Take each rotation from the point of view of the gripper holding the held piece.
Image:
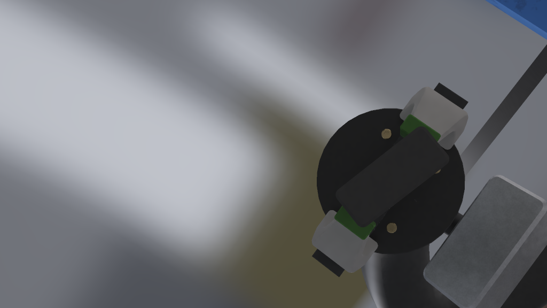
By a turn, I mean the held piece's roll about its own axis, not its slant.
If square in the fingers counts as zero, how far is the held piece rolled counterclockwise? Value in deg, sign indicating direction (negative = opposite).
16

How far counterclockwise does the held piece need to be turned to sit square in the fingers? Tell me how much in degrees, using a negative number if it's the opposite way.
-16
